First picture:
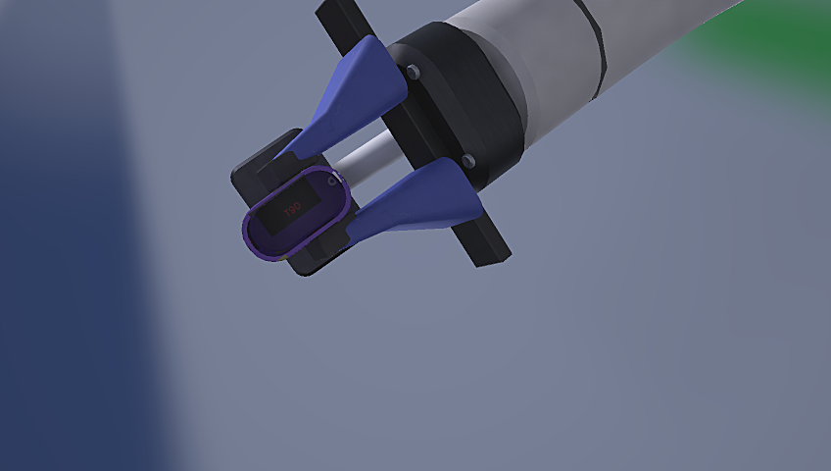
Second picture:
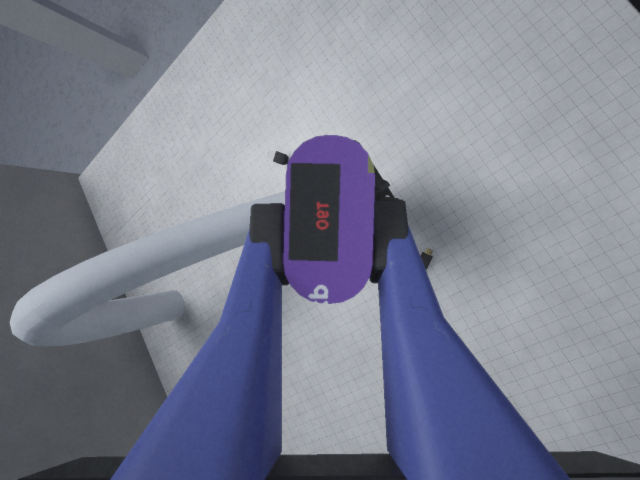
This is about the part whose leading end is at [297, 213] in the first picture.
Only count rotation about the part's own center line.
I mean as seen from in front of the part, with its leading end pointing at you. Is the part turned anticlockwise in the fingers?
yes

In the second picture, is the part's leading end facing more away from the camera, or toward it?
away
